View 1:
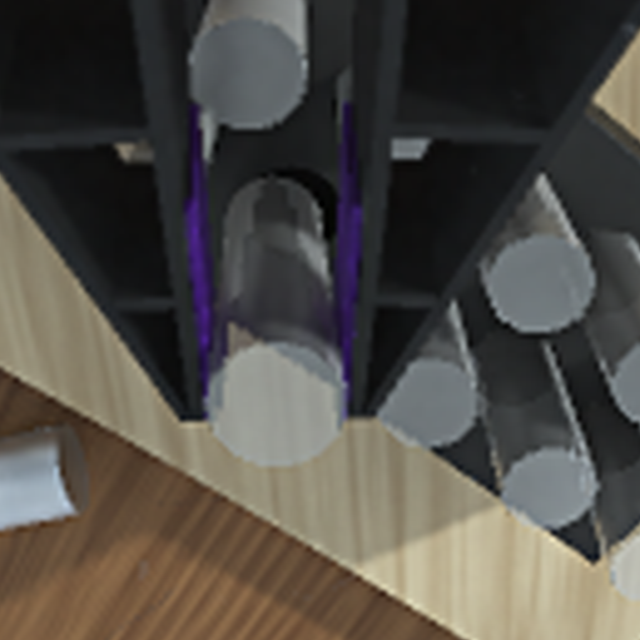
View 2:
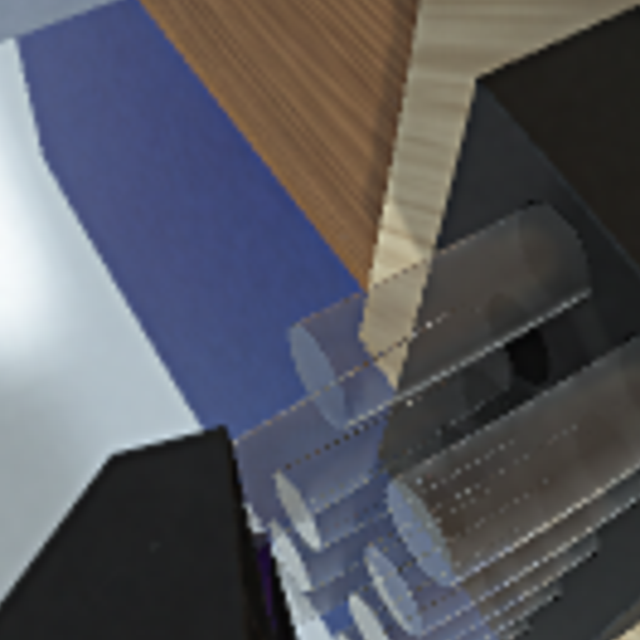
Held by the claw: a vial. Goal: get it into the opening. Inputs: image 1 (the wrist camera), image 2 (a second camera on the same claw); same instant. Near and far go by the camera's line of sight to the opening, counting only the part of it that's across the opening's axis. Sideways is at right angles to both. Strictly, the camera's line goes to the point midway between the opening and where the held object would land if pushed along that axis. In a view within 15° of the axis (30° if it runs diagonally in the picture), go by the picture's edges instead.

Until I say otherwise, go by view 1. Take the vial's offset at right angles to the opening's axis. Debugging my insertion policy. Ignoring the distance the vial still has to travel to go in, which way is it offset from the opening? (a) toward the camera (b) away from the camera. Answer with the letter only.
a

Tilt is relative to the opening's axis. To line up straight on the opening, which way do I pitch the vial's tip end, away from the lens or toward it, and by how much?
Toward the lens, 5°

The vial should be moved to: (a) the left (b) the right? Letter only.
b

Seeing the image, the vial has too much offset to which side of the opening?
The left

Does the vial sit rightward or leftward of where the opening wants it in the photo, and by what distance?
Leftward, 3 mm
